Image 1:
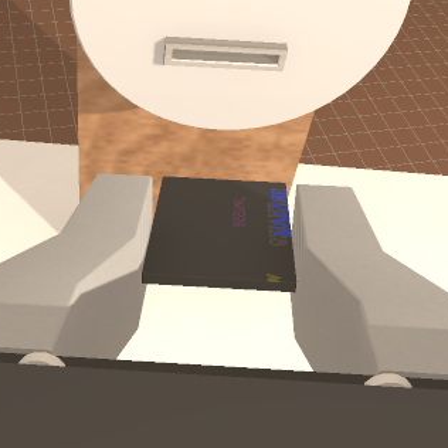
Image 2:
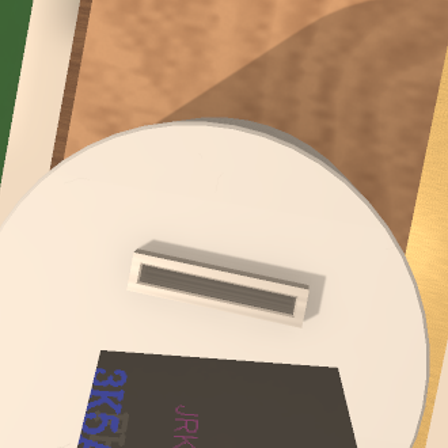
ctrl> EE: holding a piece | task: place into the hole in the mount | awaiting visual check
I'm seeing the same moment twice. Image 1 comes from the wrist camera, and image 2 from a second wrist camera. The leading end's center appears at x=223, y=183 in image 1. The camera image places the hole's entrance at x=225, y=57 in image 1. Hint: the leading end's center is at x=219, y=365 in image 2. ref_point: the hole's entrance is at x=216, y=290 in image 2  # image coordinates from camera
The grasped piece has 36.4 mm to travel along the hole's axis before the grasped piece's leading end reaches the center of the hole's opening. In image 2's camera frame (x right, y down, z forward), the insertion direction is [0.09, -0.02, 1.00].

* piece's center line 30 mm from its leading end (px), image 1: x=219, y=275
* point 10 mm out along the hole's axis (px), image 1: x=229, y=85
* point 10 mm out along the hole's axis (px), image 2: x=210, y=309
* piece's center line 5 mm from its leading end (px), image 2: x=219, y=402
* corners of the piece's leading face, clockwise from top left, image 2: x=100, y=348, x=337, y=366, x=334, y=382, x=100, y=365
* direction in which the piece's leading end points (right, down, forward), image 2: [0.00, -0.36, 0.93]
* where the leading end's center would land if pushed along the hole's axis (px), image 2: x=240, y=275
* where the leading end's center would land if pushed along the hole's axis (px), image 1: x=210, y=67
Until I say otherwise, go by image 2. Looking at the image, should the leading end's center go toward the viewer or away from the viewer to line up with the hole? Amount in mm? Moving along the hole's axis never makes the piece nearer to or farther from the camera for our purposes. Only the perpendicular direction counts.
away, 3 mm
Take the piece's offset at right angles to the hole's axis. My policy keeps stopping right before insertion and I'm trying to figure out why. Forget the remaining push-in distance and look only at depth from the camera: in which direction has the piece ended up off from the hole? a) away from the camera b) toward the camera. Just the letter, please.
b
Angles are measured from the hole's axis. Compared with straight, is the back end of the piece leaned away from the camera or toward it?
Away from the camera
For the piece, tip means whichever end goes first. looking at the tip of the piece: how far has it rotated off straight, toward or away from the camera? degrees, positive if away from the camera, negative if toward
-17°
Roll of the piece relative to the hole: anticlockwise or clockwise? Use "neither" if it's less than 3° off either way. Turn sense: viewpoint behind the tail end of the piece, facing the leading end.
anticlockwise
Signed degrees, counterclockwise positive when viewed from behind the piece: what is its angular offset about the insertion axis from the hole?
+5
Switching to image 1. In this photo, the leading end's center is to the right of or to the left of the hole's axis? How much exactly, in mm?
left, 4 mm
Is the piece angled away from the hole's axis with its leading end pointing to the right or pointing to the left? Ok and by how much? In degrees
right, 4°
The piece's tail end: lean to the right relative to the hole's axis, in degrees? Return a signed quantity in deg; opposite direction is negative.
-4
